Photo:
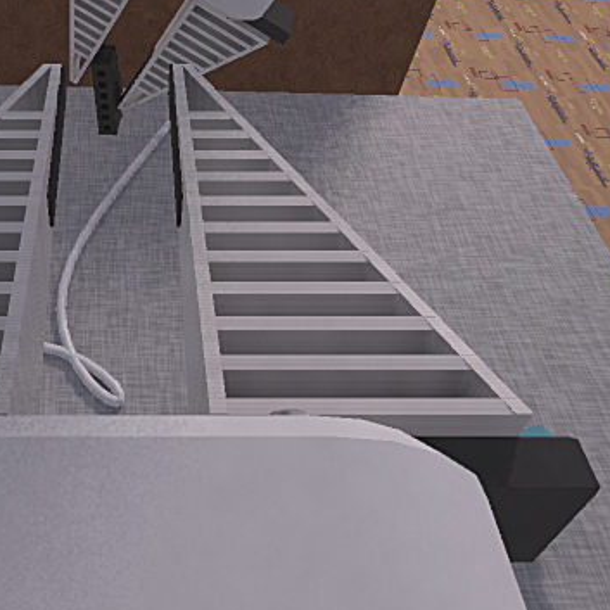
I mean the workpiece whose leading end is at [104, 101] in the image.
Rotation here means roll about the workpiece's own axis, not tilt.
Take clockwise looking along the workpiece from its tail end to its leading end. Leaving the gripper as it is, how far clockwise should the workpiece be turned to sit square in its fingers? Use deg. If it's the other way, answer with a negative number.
-31
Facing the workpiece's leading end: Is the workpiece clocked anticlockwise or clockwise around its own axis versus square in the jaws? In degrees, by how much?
anticlockwise, 31°
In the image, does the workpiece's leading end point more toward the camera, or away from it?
toward
